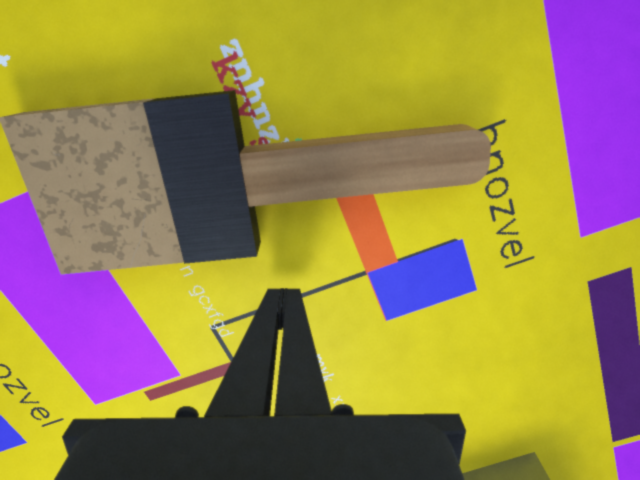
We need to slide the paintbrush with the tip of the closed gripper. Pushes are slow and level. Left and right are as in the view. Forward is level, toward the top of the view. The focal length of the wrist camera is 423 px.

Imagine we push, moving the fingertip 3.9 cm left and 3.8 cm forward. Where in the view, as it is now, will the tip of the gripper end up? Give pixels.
(167, 202)

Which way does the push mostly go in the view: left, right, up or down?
left

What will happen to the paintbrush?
It slides, and turns clockwise by about 15° (seen from above).
